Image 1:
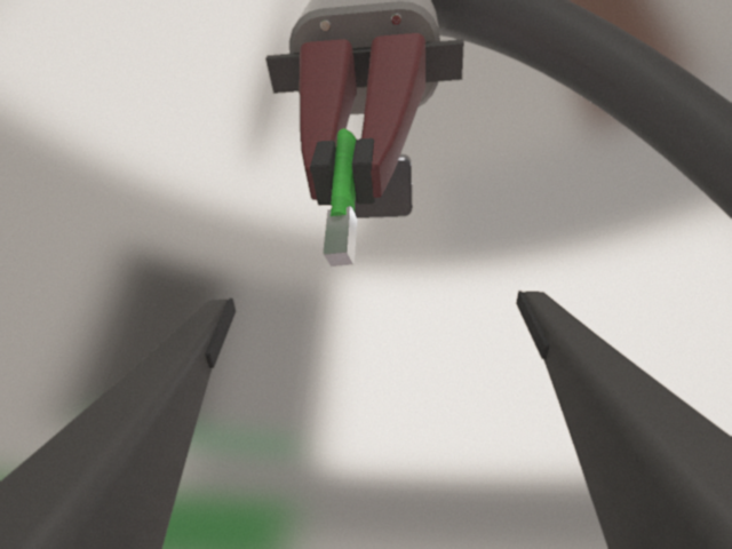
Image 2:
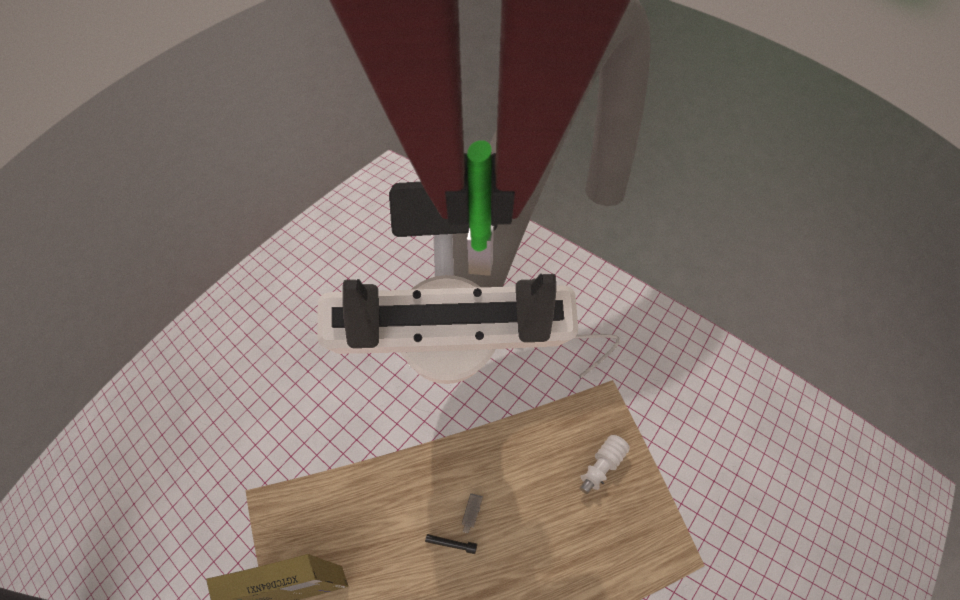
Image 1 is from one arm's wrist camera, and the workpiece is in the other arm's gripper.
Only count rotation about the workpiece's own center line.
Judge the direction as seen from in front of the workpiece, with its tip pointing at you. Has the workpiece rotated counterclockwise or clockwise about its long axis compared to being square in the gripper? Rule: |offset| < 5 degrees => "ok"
Counterclockwise
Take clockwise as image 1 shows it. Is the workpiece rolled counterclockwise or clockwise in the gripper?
Counterclockwise
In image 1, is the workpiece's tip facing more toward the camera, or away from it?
Toward
